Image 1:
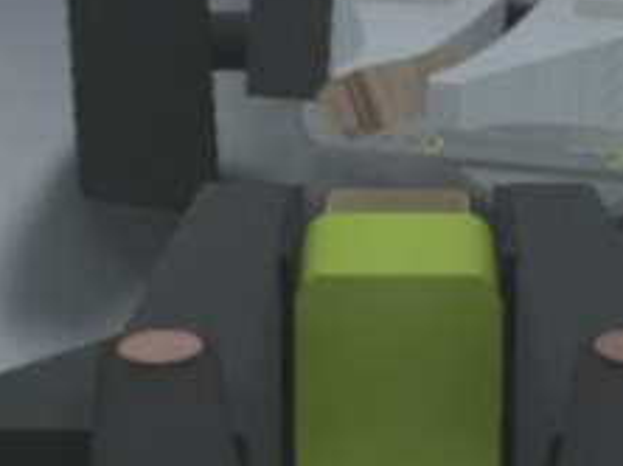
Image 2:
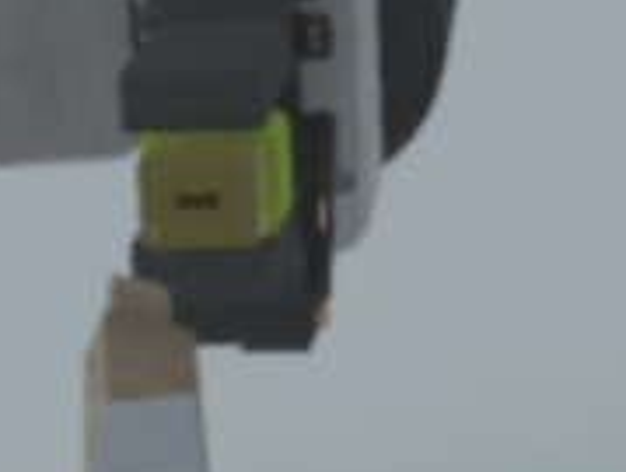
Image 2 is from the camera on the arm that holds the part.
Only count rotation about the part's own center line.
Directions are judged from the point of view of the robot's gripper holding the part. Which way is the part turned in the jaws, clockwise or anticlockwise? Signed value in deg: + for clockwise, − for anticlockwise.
26
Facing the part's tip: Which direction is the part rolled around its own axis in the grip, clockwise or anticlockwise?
Anticlockwise
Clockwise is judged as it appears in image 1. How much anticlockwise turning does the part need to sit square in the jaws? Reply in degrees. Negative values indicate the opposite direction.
-26
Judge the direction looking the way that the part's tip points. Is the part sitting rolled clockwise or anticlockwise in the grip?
Clockwise
